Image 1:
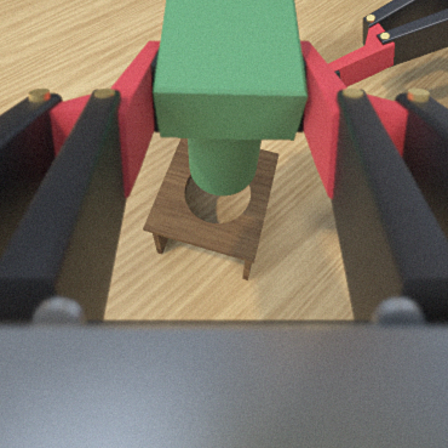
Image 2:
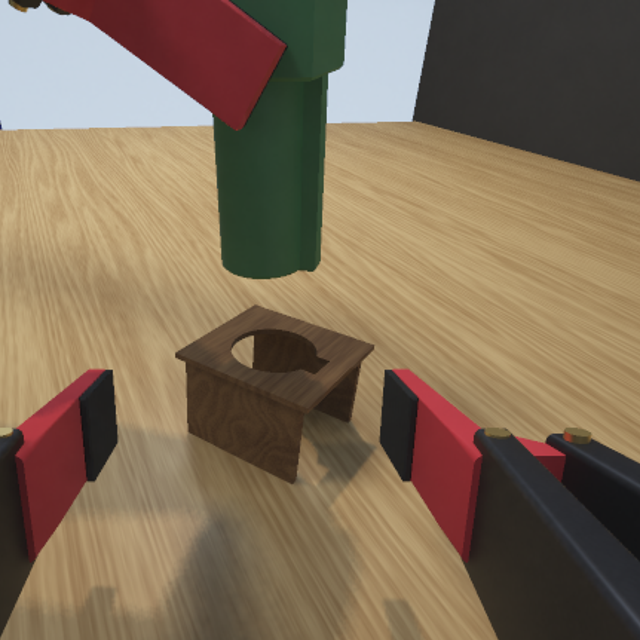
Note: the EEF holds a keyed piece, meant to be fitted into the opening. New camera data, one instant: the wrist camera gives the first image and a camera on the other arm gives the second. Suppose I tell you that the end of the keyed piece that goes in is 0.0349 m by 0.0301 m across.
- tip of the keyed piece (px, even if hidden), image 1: (222, 164)
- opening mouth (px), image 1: (217, 190)
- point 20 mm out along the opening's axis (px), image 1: (217, 171)
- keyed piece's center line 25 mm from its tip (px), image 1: (224, 136)
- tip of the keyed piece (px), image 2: (263, 264)
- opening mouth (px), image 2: (273, 349)
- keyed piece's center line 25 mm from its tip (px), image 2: (262, 192)
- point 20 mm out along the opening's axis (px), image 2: (277, 303)
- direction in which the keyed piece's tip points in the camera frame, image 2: [0.03, 0.83, 0.56]
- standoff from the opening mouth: 35.6 mm
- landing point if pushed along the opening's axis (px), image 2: (258, 349)
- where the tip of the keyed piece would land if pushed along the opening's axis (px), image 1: (222, 201)

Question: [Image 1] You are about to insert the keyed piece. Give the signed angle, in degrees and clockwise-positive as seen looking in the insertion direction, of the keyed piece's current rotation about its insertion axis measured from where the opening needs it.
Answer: -16°

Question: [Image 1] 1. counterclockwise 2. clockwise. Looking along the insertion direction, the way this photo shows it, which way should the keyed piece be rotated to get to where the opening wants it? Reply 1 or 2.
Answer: 2

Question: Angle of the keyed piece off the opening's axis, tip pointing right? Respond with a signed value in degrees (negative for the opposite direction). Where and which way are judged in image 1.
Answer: -1

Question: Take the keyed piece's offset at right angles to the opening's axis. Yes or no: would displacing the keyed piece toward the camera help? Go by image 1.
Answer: No

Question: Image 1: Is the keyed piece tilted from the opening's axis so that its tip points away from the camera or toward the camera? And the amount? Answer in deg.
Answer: away, 4°

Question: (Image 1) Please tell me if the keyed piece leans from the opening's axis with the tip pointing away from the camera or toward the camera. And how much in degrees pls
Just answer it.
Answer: away, 4°

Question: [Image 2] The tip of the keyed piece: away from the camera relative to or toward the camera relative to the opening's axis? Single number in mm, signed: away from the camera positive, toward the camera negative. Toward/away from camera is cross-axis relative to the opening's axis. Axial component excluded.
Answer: -0.8
